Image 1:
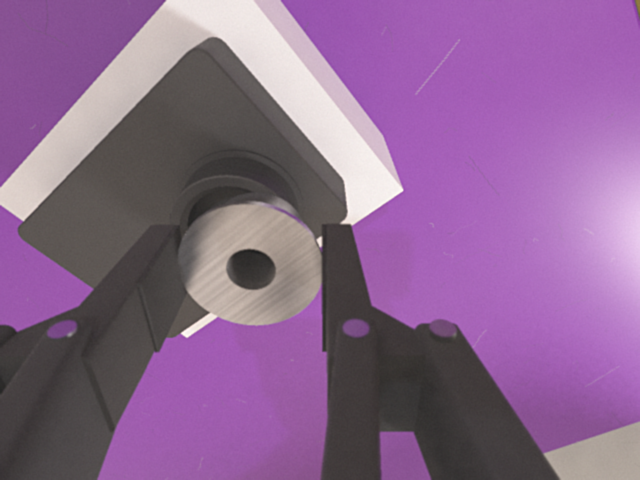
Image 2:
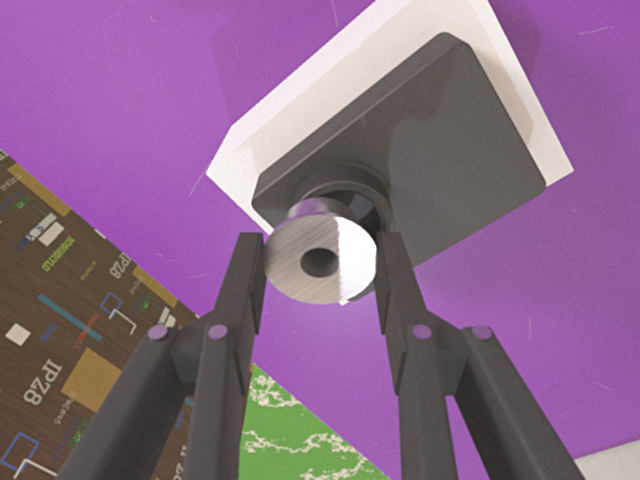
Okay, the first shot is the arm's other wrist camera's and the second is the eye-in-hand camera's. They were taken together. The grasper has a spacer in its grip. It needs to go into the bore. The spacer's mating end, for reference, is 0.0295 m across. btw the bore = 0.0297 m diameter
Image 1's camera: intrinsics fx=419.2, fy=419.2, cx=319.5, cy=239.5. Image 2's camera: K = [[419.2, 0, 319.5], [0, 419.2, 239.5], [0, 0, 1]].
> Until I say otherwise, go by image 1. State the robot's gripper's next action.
Tilt the spacer's rear end 3° farther from the camera, pivoting on its leading end. Shift the spacer 0.79 cm left and 0.27 cm farther from the camera. Then push it straight in.
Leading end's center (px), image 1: (259, 235)
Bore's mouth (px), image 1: (233, 234)
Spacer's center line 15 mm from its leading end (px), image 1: (253, 261)
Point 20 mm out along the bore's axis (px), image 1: (221, 272)
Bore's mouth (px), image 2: (342, 229)
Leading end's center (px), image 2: (320, 230)
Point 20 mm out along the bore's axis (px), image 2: (344, 260)
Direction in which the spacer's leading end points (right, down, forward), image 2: [0.02, -0.60, 0.80]
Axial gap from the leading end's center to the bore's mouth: 0.10 cm
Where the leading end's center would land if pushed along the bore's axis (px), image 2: (320, 229)
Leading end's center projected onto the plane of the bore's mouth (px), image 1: (259, 233)

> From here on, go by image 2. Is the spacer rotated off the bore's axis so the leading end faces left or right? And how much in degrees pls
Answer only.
Right, 1°
